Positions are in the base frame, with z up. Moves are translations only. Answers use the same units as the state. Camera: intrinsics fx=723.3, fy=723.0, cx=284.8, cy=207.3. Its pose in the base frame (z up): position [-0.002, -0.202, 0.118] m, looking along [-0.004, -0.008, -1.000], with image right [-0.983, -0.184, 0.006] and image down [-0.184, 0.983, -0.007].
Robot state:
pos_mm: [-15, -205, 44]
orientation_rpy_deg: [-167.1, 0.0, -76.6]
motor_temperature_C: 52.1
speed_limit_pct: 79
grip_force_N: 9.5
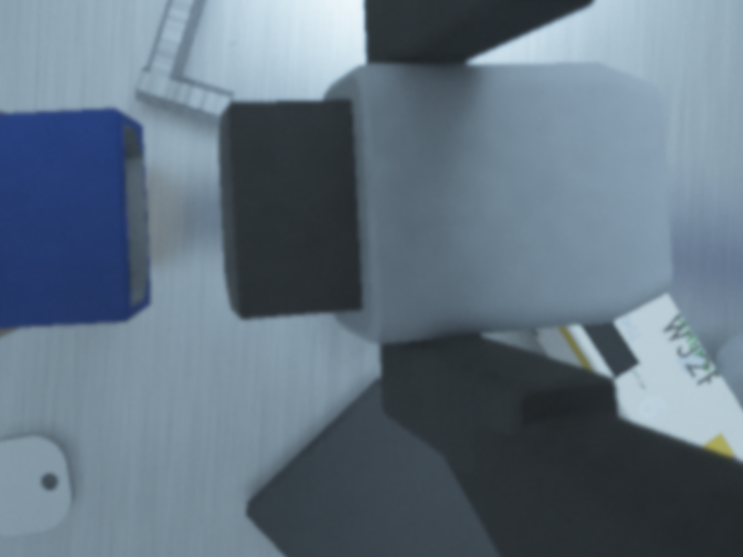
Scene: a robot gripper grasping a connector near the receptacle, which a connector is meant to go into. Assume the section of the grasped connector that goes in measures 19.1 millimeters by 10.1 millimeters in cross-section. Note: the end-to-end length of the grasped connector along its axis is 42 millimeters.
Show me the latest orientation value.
[-167.1, 0.0, -76.6]
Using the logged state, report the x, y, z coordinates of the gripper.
[-15, -205, 44]
